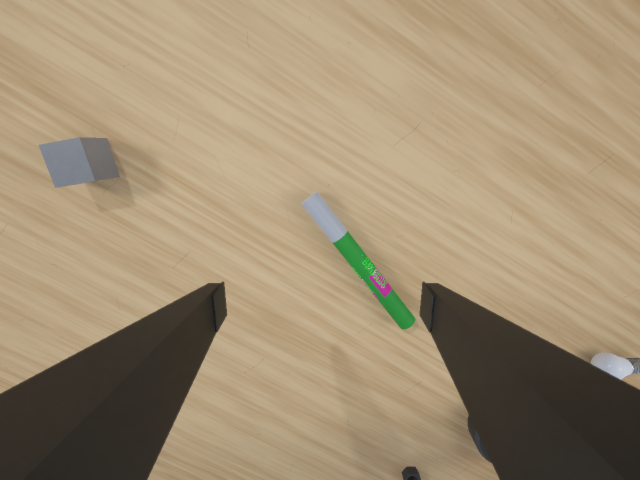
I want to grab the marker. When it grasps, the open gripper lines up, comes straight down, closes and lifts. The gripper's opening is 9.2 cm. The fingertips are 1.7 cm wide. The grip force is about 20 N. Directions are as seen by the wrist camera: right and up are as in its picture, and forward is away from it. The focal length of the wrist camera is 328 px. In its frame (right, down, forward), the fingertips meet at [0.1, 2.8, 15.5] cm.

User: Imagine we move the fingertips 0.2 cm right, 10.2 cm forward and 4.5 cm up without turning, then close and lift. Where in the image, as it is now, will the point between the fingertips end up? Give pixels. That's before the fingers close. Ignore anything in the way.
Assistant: [324, 218]

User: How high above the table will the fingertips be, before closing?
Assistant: 1.5 cm

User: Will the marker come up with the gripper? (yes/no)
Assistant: no

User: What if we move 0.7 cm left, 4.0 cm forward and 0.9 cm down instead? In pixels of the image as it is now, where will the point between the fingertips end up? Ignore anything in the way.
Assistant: [310, 300]

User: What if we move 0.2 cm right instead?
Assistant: [326, 298]

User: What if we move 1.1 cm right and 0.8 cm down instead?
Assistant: [345, 316]

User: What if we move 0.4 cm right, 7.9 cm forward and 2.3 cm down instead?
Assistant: [328, 310]
